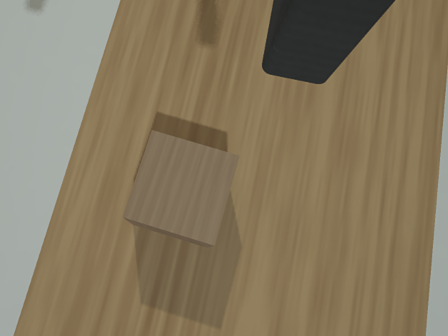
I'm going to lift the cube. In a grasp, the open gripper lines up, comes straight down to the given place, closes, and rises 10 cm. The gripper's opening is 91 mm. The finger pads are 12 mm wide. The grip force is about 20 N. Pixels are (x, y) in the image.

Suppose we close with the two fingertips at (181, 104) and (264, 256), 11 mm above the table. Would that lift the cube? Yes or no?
No
